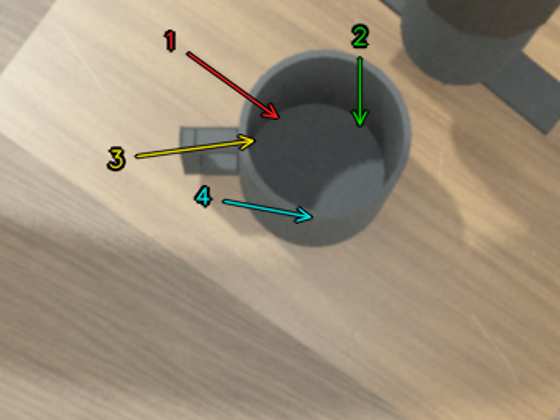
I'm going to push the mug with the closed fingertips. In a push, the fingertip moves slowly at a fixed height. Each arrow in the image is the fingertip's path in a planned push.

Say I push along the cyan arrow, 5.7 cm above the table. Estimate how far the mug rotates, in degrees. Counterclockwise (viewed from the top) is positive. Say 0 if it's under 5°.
28
